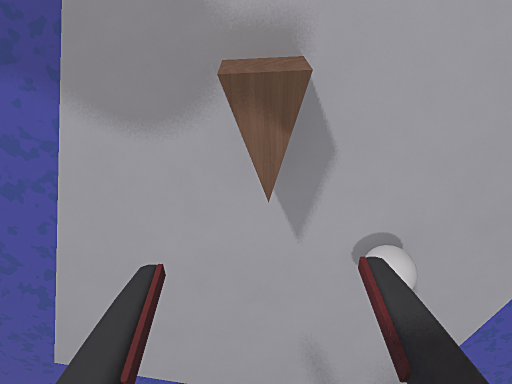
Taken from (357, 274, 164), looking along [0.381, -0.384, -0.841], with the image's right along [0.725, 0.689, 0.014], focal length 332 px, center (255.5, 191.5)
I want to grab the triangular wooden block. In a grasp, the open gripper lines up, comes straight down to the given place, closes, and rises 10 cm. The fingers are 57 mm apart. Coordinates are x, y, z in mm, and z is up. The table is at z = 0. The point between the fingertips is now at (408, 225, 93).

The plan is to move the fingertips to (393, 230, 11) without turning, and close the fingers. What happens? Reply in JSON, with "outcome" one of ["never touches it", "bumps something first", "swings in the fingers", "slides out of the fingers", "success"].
{"outcome": "success"}
